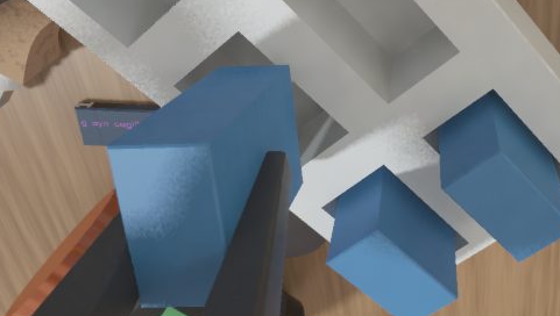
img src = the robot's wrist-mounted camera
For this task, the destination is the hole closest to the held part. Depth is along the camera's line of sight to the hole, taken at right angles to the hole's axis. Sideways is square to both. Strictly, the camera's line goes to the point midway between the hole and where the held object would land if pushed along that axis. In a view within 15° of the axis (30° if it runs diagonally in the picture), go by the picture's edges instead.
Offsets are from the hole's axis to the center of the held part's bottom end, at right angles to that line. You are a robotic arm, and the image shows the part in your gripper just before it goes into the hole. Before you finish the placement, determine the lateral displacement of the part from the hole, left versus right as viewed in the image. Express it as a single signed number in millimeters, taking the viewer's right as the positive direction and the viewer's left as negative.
+1.5 mm
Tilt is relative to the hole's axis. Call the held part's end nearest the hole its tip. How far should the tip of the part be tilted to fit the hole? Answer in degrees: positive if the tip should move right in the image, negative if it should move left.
-8°
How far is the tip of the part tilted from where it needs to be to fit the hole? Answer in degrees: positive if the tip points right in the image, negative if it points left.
+8°
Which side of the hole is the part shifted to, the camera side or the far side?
The far side, 2.1 mm.
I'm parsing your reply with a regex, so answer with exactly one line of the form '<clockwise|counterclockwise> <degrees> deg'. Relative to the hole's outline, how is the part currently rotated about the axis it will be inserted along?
clockwise 37 deg
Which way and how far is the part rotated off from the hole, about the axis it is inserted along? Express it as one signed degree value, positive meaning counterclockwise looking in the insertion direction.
-37°
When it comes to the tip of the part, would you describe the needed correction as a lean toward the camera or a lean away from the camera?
Toward
